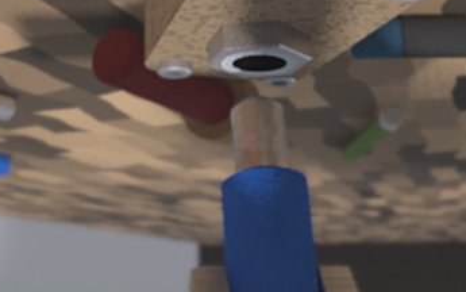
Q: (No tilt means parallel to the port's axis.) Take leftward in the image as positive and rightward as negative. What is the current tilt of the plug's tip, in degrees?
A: 4°
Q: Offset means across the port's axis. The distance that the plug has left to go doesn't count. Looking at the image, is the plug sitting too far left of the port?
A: Yes
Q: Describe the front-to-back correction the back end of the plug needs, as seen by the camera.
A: Leaning away from the camera
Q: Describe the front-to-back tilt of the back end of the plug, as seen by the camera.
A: Leaning toward the camera
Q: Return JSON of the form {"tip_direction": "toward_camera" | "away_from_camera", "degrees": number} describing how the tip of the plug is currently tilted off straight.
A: {"tip_direction": "away_from_camera", "degrees": 14}
